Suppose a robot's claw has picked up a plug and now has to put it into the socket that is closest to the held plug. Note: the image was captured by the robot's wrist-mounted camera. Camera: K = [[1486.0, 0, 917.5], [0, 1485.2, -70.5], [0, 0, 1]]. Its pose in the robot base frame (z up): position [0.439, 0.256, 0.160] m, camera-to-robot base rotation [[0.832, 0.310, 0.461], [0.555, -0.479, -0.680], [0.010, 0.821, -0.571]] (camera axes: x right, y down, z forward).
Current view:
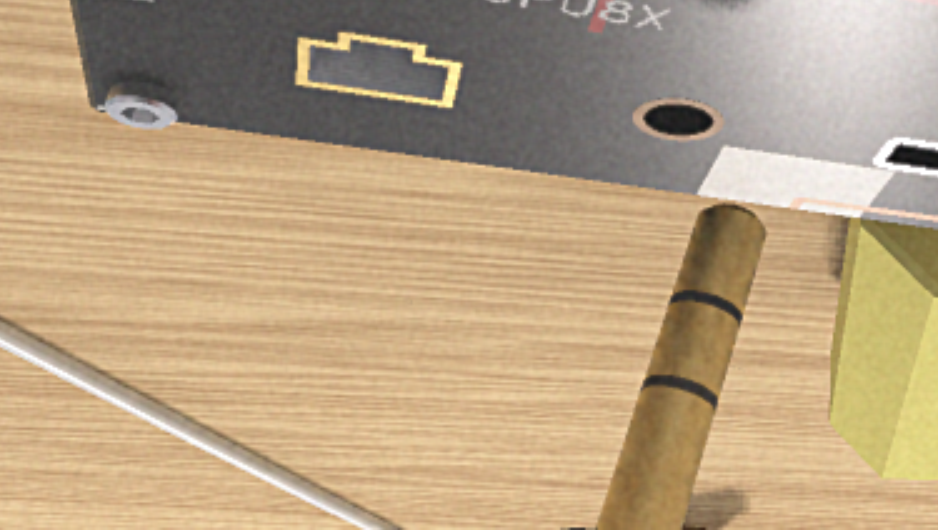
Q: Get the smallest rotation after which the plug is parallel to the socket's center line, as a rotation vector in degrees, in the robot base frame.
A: [-2, 13, 0]
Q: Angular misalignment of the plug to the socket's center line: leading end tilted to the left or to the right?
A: right
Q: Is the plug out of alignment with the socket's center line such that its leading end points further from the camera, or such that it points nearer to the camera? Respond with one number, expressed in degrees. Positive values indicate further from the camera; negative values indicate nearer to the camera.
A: 4
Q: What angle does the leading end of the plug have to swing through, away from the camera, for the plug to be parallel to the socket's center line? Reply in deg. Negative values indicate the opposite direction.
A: -4
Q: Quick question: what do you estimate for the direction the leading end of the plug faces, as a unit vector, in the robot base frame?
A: [0.22, 0.03, -0.98]
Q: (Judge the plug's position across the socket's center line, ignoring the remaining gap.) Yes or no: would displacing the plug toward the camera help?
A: No
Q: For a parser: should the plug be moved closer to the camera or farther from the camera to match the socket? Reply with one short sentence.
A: It should be moved farther from the camera.
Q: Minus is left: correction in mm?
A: -5.9 mm
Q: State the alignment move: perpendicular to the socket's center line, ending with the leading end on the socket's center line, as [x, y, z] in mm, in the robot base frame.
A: [-2.4, -8.8, 0.0]
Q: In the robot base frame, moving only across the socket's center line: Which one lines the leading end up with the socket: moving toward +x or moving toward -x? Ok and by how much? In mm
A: 2.4 mm -x
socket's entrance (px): [678, 119]
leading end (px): [734, 216]
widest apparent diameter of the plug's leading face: 50 px
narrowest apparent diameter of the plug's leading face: 23 px
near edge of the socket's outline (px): [679, 103]
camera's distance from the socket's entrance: 14.7 cm
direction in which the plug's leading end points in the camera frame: [0.19, -0.75, 0.63]
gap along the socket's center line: 12.8 mm
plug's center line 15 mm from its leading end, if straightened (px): [723, 384]
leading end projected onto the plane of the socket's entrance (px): [743, 89]
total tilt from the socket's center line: 13°
